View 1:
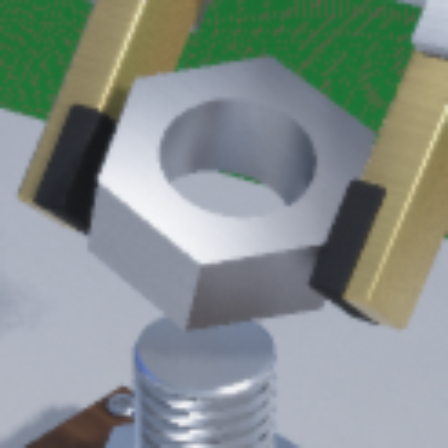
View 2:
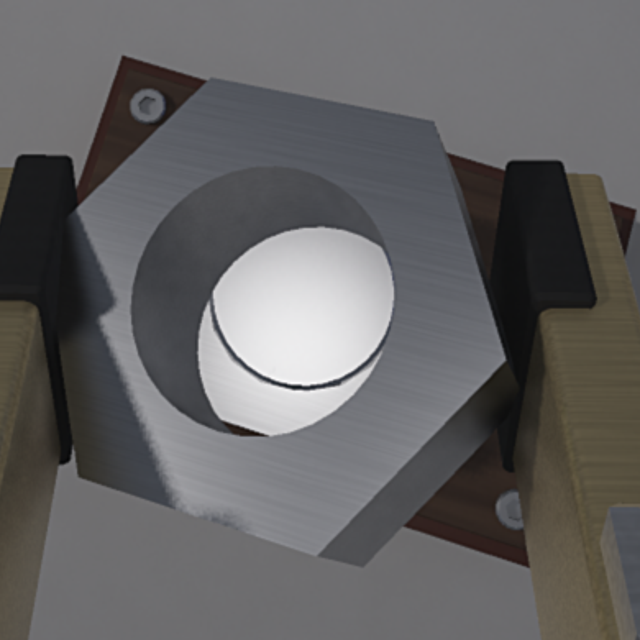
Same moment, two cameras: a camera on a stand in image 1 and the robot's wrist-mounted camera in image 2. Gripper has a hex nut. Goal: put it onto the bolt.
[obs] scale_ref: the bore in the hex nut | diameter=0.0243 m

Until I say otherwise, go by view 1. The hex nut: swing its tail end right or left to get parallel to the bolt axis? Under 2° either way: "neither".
Left
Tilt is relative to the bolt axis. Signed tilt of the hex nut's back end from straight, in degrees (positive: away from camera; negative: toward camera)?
-16°
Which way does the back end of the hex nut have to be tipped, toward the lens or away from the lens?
Away from the lens
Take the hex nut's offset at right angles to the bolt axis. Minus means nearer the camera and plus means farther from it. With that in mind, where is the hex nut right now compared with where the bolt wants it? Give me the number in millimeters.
+5.7 mm
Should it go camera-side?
Yes.
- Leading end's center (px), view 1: x=219, y=228
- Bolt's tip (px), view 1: x=204, y=348
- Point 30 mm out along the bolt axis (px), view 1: x=205, y=214
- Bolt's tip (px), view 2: x=303, y=291
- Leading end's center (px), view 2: x=310, y=341
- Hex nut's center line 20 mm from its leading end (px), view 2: x=260, y=296
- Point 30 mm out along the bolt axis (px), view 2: x=305, y=277
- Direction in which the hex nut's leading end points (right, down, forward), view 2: [0.26, 0.39, 0.88]
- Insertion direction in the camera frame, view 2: [0.03, 0.22, 0.97]
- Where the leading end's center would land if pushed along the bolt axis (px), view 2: x=308, y=343
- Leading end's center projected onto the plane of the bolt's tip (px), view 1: x=218, y=326
